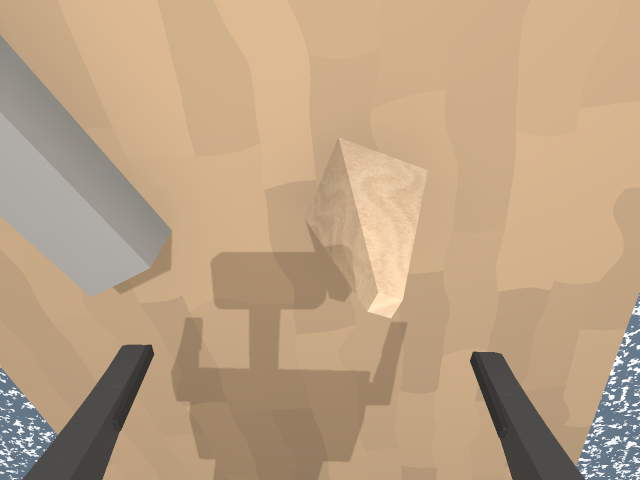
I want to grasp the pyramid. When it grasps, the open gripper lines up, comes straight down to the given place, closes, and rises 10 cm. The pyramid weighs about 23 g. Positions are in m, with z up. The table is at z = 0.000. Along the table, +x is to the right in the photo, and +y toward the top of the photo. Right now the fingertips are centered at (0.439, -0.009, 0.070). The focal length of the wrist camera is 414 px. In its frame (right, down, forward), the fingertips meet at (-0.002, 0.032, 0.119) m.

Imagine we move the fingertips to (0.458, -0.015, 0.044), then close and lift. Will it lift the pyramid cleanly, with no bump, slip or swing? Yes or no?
No

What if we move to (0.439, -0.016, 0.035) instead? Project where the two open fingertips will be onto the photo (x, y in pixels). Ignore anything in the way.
(190, 289) and (438, 295)

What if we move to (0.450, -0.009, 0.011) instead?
(230, 238) and (455, 243)

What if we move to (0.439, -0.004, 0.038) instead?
(181, 270) and (446, 276)

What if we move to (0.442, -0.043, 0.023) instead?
(216, 321) and (430, 325)

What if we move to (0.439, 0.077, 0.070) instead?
(45, 8) and (567, 23)

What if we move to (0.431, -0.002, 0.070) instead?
(119, 333) and (446, 340)

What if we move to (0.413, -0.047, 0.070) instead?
(101, 428) and (371, 433)

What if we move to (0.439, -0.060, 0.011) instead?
(219, 329) and (412, 333)
